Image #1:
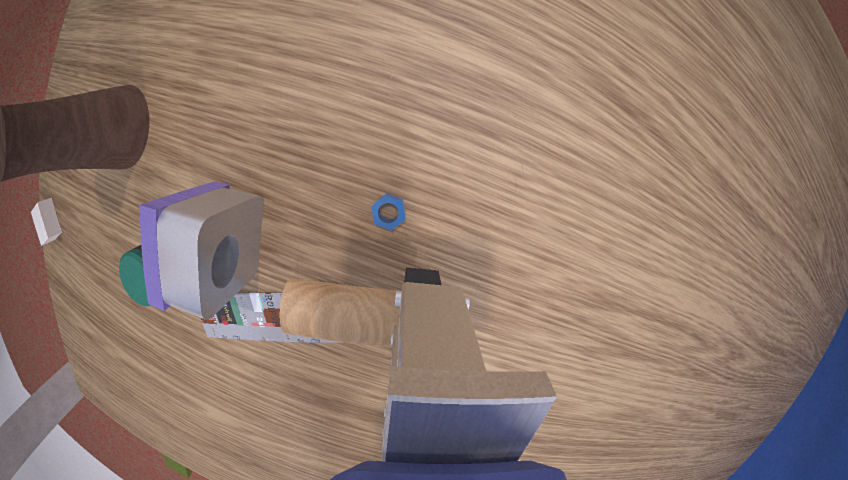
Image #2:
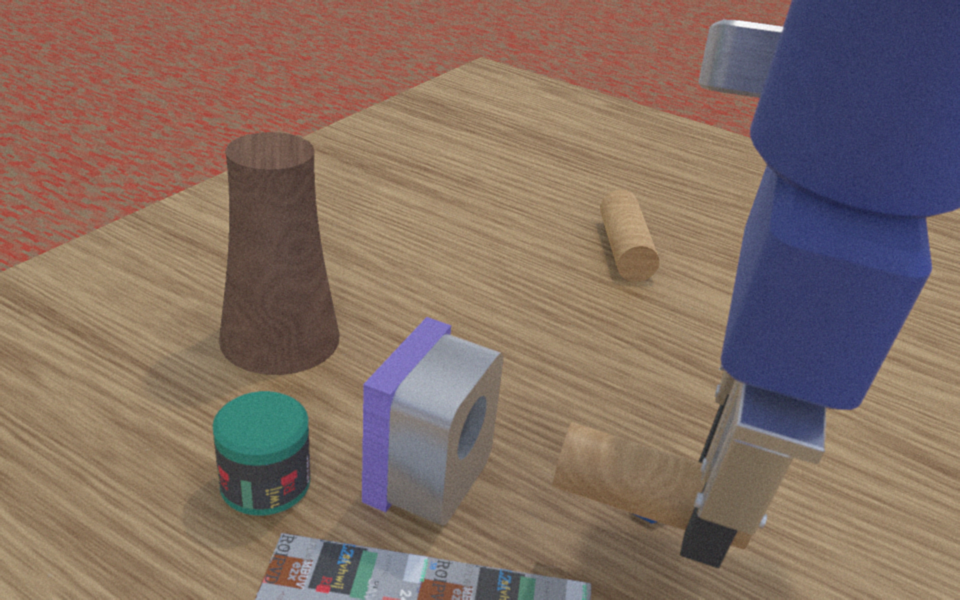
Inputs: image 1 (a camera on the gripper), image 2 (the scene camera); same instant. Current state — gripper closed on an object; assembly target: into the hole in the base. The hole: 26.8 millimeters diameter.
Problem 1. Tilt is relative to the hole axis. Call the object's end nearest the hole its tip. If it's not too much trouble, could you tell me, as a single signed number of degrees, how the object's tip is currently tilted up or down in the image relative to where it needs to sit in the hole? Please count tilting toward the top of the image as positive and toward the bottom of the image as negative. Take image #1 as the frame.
-7°
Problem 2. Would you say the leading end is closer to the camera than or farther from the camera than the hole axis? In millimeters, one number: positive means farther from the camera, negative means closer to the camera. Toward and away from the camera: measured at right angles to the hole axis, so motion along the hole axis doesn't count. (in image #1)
-5.0
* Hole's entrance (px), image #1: (225, 262)
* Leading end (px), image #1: (289, 305)
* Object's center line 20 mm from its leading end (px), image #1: (332, 312)
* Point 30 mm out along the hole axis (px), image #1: (279, 277)
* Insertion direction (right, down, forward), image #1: [-0.97, -0.23, -0.08]
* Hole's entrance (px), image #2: (472, 427)
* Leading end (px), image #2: (562, 454)
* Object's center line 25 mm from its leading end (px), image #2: (627, 475)
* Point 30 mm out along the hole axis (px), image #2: (542, 454)
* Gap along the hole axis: 39.2 mm
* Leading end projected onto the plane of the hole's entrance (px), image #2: (467, 418)
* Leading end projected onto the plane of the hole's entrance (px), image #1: (215, 282)
